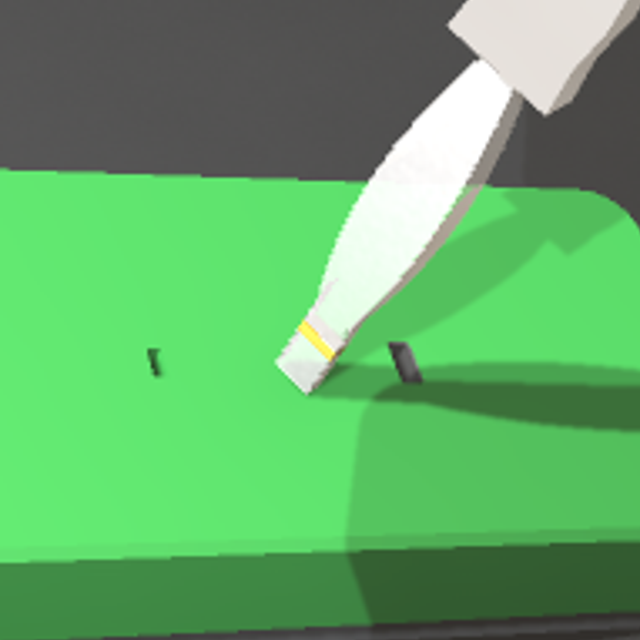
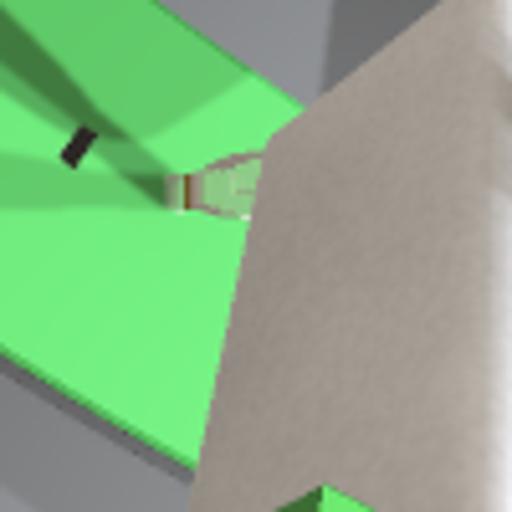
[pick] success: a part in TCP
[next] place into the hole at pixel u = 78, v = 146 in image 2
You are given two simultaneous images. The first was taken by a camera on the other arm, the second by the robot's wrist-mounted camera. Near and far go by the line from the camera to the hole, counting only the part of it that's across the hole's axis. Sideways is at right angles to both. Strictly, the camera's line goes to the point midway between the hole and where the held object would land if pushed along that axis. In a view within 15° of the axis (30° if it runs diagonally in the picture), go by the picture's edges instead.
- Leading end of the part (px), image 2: (173, 193)

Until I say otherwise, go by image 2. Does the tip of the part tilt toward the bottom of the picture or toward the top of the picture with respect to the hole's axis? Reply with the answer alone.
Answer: Down
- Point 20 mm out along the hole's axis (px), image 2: (141, 144)

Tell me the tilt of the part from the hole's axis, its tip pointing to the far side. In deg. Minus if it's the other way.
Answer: -2

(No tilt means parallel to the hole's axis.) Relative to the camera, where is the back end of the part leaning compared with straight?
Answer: Away from the camera
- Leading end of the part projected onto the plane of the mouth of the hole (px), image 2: (172, 193)
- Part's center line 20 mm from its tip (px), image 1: (409, 209)
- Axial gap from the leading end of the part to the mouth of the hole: 0.3 mm
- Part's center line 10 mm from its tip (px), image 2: (212, 190)
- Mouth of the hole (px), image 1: (405, 362)
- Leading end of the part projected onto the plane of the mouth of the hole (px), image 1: (294, 378)

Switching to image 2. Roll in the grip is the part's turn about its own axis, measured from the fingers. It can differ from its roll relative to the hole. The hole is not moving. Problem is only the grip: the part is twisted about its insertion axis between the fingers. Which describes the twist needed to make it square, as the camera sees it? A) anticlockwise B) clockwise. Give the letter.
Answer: B

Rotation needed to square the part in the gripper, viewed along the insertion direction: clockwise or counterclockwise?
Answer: Clockwise
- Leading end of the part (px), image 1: (296, 376)

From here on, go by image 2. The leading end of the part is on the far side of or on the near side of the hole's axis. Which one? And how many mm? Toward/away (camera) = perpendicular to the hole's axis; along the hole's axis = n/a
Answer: 9.5 mm to the far side

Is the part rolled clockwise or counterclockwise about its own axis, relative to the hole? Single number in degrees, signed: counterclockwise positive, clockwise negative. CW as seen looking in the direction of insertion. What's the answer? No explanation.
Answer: 31
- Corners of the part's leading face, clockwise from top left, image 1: (275, 363), (286, 356), (316, 388), (305, 395)
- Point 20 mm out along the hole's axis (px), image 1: (528, 188)

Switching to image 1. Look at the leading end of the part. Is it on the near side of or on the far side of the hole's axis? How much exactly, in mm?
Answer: 8.1 mm to the near side
